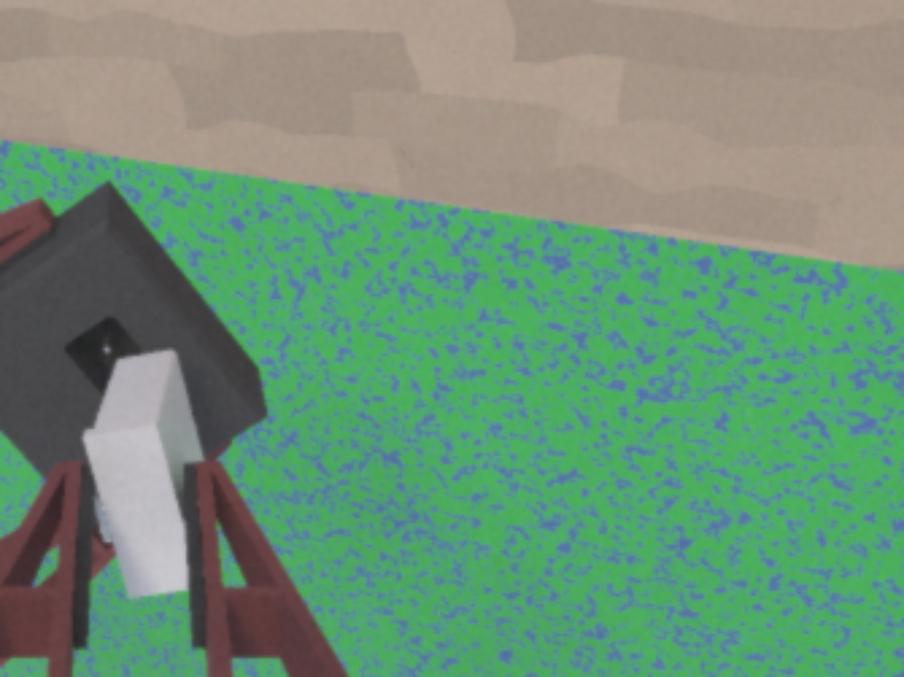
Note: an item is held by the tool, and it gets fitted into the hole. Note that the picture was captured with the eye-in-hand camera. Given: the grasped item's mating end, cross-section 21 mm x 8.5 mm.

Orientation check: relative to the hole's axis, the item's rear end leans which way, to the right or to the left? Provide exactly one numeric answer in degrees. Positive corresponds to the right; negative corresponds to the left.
-7

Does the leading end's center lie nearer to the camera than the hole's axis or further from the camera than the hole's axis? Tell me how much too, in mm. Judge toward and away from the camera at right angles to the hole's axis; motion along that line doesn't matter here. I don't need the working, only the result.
0.3 mm nearer

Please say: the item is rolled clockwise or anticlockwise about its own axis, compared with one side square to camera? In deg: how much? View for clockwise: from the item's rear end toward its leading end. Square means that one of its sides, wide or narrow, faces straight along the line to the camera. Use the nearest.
25° anticlockwise

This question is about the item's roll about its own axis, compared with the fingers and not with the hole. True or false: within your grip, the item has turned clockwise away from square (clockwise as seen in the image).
False

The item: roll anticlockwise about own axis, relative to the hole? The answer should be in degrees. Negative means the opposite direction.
-22

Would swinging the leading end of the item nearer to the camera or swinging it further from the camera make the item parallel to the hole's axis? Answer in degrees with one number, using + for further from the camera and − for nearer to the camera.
-5

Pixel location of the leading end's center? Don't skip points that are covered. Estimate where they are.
[163, 422]

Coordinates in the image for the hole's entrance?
[131, 383]

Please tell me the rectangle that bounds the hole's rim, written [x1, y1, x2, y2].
[61, 313, 199, 450]

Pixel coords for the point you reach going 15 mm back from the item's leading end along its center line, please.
[151, 473]

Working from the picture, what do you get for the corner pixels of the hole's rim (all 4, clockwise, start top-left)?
[61, 347], [111, 313], [199, 419], [150, 450]

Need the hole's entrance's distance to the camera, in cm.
20.0 cm

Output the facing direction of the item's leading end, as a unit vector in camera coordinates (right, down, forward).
[0.13, -0.36, 0.92]

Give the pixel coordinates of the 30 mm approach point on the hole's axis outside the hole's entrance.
[132, 497]

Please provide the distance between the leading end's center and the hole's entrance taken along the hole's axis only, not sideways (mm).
12.0

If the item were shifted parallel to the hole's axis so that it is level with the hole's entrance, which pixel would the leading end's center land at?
[161, 381]

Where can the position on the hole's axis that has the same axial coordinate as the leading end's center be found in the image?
[131, 425]
